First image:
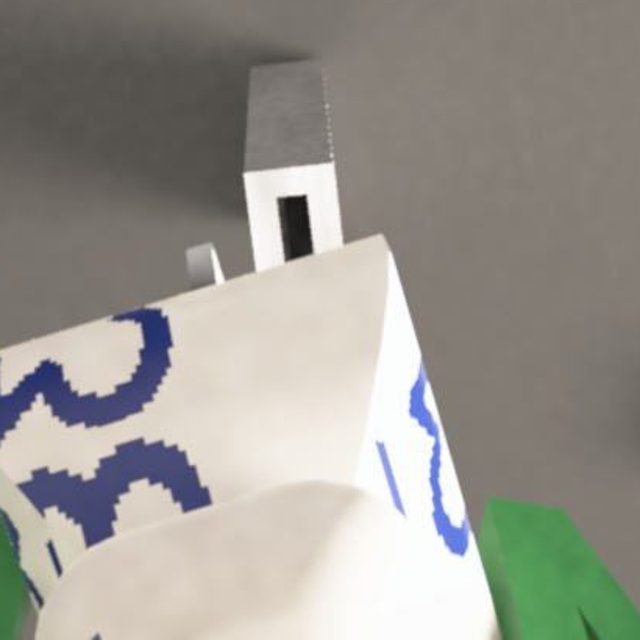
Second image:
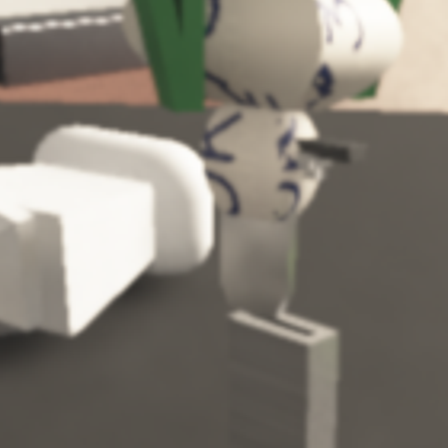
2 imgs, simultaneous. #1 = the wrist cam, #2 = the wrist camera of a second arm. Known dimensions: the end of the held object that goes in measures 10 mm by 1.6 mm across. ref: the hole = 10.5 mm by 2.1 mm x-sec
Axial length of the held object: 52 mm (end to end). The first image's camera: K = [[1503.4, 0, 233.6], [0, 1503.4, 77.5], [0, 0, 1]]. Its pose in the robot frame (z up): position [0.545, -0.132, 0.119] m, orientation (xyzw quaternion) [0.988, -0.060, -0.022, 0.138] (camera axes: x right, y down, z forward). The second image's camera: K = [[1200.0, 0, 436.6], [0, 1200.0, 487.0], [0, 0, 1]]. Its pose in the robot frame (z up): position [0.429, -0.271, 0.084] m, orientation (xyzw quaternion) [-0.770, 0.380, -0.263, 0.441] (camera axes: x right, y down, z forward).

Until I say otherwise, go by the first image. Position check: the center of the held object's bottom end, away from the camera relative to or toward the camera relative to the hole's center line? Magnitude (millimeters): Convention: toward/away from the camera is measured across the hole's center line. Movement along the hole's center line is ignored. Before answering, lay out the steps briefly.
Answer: The first image: tip at x=218, y=297, hole at x=300, y=268
The second image: tip at x=255, y=314, hole at x=282, y=324
Let g be the gap along the axis, d the offset away from the first image's camera, and s the offset to the right in the first image
s ≈ -5.3 mm
In the first image it looks 1.7 mm out along the axis: 0.39 g + 0.92 d + 0.06 s = 1.7
In the second image it looks 1.1 mm out along the axis: 0.93 g - 0.27 d + 0.23 s = 1.1
Solving: g = 2.8 mm, d = 1.0 mm
Answer: away, 1.0 mm
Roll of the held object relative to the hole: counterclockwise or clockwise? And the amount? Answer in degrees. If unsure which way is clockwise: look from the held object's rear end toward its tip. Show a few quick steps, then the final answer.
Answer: Across its tip, its midline runs from x=211, y=299 to x=226, y=294
Matched to the hole, that would run from x=210, y=298 to x=226, y=296
So it's rolled about 9° counterclockwise
Answer: counterclockwise, 9°
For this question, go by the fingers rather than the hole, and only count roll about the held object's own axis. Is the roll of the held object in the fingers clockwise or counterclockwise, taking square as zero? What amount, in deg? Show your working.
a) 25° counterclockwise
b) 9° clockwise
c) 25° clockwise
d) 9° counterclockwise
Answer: Across its tip, its midline runs from x=211, y=299 to x=226, y=294
Square in the fingers, that would run from x=210, y=296 to x=226, y=298
So it's rolled about 25° counterclockwise
Answer: a
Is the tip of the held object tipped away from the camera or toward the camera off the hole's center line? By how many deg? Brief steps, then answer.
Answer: If it were straight, the held object would be seen about 24° from end-on
It's seen about 21° from end-on
Its rear end leans 24 - 21 = 3° toward the camera, so its tip points away from the camera
Answer: away, 3°
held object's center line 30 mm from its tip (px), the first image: x=253, y=534
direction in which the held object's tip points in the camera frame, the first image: [-0.06, -0.22, 0.97]
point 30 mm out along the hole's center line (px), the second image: x=285, y=89
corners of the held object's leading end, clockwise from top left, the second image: x=232, y=310, x=237, y=309, x=279, y=318, x=274, y=319
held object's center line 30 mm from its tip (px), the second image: x=263, y=66
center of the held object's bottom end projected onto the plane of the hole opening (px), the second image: x=255, y=335
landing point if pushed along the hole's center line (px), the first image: x=220, y=279
